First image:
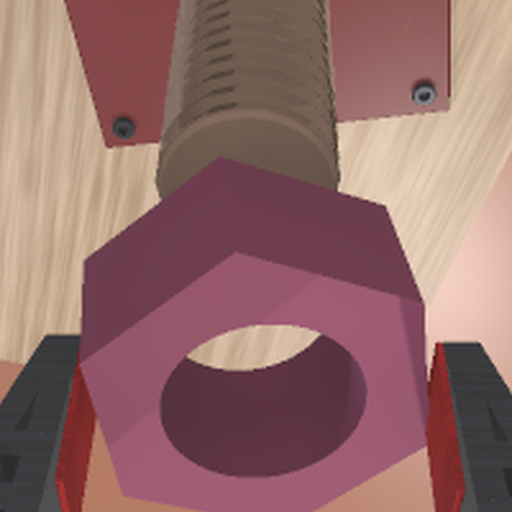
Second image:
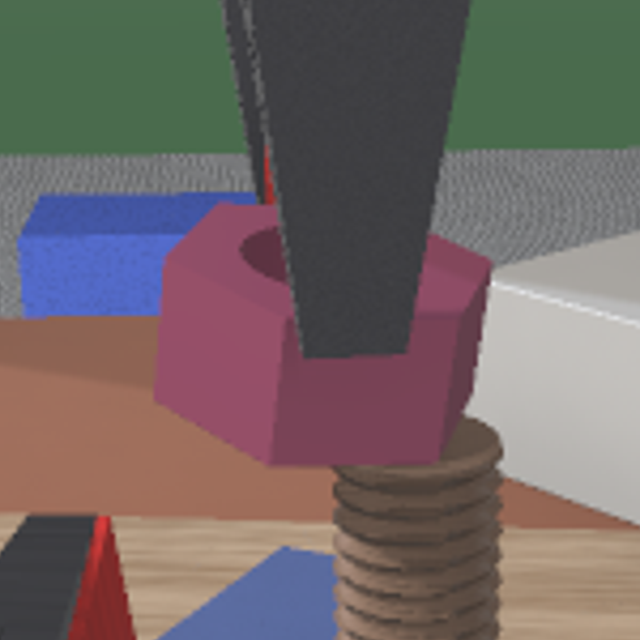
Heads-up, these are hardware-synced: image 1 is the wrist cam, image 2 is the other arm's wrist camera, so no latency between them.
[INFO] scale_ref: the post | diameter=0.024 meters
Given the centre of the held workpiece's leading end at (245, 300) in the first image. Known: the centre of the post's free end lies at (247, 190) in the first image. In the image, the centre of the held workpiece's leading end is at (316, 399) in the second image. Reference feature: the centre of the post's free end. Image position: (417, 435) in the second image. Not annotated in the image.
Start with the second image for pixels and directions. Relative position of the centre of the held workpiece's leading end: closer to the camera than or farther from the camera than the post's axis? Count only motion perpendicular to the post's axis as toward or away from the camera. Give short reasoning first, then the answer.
The second image: leading end at (316, 399), post at (417, 435)
The first image: leading end at (245, 300), post at (247, 190)
Let g be the gap along the axis, d the offset away from the second image's camera, and s the offset to the right in the second image
s ≈ -13.5 mm
In the second image it looks 4.9 mm out along the axis: 0.94 g + 0.34 d + 0.01 s = 4.9
In the first image it looks 0.3 mm across the axis (right is positive): -0.99 d + 0.11 s = 0.3
Solving: g = 6.0 mm, d = -1.8 mm
So: Closer
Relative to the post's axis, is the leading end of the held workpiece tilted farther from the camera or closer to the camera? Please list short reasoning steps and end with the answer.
If it were straight, the held workpiece would be seen about 71° from end-on
It's seen about 65° from end-on
Its rear end leans 71 - 65 = 6° closer to the camera, so its leading end points farther from the camera
So: Farther
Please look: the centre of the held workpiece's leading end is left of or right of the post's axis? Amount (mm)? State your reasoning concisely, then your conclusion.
Leading end at (316, 399), post at (417, 435)
Gap along the axis ≈ 6.0 mm
Pushed straight on, it lands at (317, 441)
Its miss has a component of 99.2 px left
Scale that way ≈ 7.34 px/mm
Offset = 99.2 / 7.34 = 13.5 mm
So: Left, 13.5 mm
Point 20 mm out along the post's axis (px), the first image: (243, 299)
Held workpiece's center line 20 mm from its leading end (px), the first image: (263, 403)
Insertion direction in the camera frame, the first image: [0.05, -0.71, 0.70]
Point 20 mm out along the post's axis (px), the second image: (416, 294)
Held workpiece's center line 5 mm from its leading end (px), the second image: (320, 366)
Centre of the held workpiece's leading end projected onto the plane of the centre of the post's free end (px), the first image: (246, 270)
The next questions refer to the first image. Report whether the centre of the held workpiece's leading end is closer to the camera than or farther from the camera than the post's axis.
Farther
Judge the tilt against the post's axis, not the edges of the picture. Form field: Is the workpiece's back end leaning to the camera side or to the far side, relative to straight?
The back end leans 7° to the camera side.
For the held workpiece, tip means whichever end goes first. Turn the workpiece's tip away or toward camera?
toward
